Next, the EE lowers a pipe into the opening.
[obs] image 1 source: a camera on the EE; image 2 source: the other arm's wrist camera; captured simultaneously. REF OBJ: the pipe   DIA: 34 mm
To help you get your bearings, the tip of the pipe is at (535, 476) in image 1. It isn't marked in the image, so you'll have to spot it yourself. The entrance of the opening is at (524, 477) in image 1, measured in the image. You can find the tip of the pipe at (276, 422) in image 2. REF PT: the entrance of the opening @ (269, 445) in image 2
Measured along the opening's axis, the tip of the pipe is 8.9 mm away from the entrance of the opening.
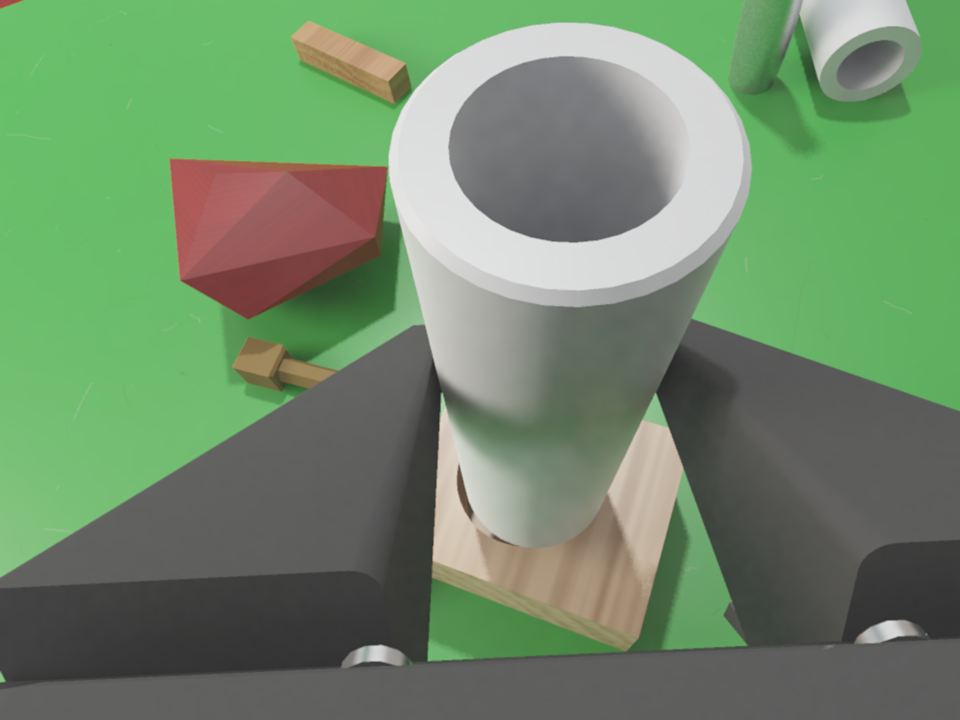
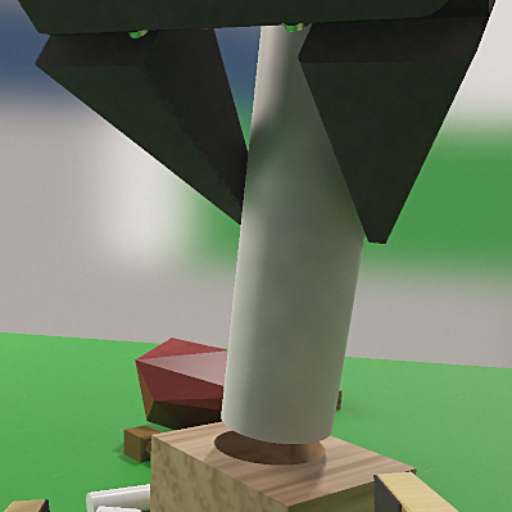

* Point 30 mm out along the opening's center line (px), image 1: (515, 436)
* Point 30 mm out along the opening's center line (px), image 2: (276, 352)
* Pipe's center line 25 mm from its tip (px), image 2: (286, 343)
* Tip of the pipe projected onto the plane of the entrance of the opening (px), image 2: (274, 449)
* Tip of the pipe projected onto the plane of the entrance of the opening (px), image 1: (536, 487)
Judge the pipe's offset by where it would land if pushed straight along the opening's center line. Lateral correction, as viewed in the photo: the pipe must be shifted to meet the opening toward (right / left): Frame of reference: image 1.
Left
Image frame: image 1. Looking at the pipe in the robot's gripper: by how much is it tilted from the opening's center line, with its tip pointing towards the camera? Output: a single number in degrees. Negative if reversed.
-2
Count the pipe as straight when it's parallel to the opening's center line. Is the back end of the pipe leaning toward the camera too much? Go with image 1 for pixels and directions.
Yes
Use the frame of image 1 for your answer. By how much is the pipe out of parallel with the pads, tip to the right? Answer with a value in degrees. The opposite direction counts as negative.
0
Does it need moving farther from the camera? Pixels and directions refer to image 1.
Yes.
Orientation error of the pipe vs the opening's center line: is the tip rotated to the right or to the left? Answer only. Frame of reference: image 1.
Left
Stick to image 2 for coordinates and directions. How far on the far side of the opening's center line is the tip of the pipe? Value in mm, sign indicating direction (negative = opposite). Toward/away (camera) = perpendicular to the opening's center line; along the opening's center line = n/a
-4
